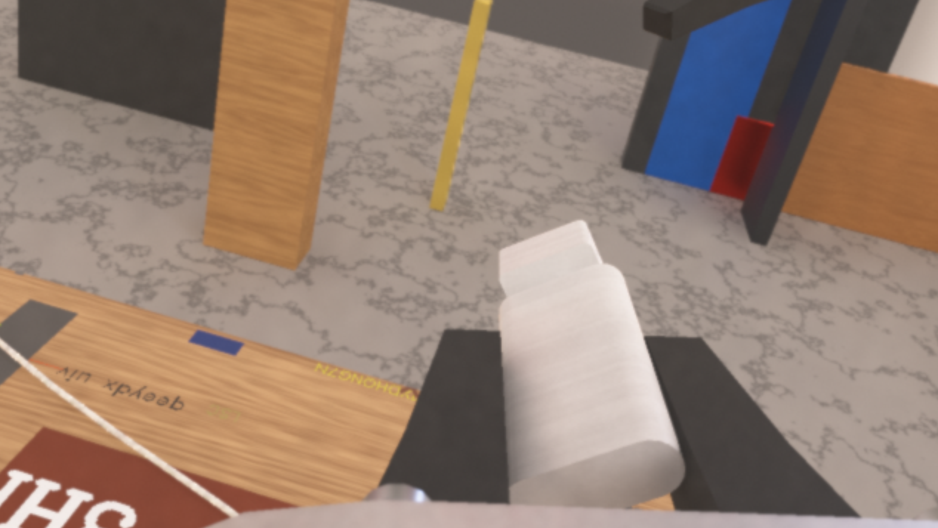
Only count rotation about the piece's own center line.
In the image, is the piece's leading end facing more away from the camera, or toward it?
away
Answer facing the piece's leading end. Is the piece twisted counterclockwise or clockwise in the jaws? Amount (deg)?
25° clockwise
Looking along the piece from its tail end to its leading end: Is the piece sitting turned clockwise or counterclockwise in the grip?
counterclockwise
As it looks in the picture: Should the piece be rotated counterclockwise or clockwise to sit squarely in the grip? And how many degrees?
25° clockwise
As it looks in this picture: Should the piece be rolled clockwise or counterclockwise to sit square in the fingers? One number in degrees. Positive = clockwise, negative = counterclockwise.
25
